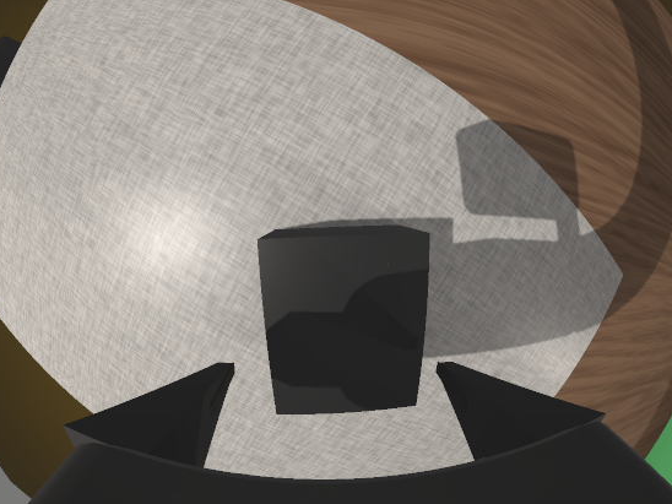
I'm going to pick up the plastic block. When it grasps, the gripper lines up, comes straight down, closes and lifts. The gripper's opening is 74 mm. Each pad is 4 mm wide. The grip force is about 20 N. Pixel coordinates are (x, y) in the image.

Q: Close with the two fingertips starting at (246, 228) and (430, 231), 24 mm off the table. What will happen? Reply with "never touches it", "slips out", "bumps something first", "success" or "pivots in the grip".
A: success
